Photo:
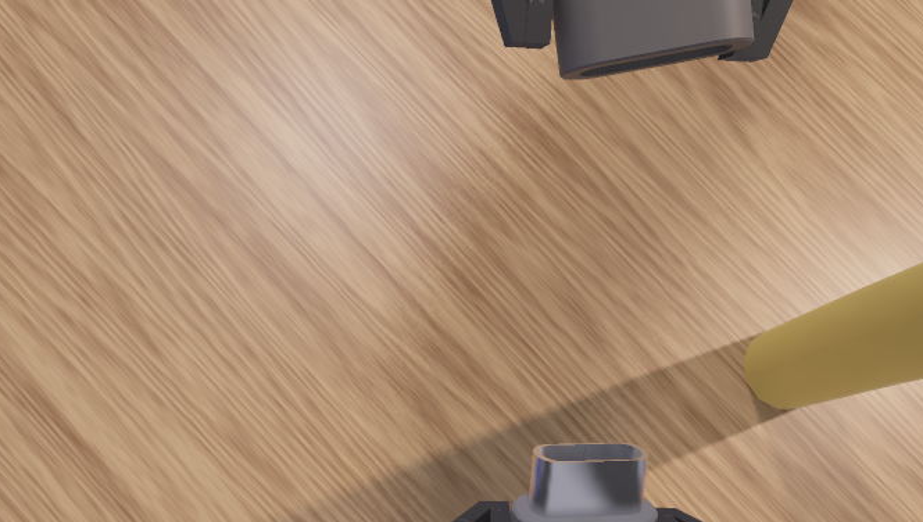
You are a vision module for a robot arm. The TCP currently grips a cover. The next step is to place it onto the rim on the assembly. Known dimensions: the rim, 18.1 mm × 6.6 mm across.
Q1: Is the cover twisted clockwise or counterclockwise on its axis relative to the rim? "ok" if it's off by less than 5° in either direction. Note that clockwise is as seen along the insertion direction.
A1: Clockwise
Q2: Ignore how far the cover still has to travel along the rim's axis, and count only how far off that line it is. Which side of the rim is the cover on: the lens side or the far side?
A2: the lens side
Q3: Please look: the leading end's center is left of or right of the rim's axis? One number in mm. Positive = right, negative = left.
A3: +2.6
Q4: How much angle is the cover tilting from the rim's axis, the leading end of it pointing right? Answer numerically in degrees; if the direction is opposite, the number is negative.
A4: +12.8
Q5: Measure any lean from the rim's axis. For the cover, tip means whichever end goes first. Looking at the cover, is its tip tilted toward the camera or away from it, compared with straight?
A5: toward
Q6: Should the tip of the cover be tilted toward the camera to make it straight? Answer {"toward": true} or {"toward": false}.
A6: {"toward": false}
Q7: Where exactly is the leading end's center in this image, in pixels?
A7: [654, 61]
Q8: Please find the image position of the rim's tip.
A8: [591, 452]
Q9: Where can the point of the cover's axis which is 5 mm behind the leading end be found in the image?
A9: [650, 20]
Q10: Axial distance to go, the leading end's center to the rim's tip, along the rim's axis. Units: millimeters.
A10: 57.2 mm
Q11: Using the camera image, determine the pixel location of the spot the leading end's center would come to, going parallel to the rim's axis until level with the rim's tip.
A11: [606, 469]
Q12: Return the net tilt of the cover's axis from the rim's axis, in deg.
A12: 13.8°
